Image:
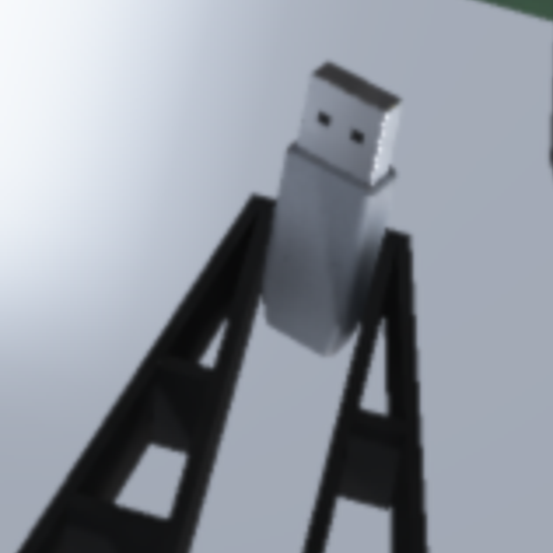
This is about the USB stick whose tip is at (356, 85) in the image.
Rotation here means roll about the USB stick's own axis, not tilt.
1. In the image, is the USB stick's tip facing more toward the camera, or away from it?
toward
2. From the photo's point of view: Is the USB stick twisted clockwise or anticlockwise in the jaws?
clockwise
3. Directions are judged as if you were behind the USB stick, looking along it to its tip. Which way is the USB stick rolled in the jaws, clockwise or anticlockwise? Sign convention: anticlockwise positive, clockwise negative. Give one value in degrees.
23
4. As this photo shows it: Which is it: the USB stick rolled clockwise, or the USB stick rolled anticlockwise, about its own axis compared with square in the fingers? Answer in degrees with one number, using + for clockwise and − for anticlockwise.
23
